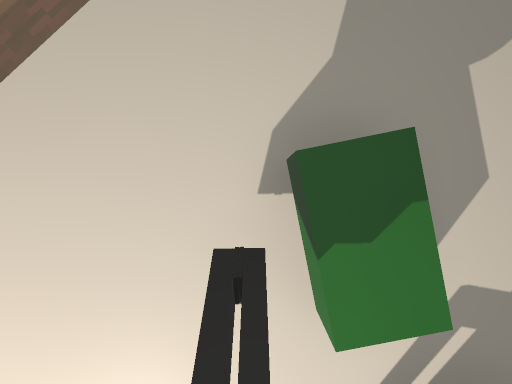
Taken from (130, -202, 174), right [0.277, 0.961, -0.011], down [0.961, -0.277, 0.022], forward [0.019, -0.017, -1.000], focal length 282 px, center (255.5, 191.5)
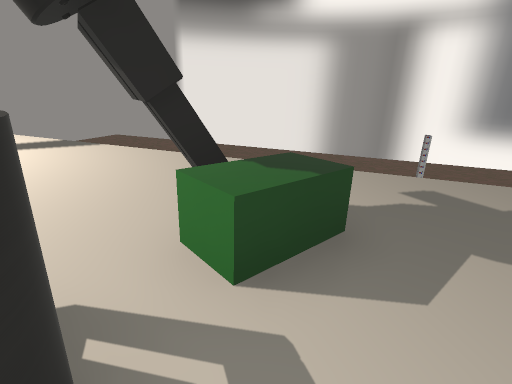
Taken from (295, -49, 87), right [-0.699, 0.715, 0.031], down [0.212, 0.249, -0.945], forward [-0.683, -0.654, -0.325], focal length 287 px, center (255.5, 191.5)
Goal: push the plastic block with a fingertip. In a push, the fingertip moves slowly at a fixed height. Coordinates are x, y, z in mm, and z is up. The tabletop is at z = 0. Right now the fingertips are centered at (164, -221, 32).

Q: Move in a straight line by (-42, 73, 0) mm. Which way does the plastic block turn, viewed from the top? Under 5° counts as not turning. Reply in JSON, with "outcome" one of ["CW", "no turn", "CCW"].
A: {"outcome": "CW"}

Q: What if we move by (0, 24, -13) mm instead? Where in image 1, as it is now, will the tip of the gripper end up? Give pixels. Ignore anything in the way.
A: (283, 242)

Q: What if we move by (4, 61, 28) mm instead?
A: (385, 247)

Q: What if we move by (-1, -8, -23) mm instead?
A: (228, 251)

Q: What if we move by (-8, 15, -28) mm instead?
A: (264, 228)

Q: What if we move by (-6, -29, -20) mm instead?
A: (191, 255)
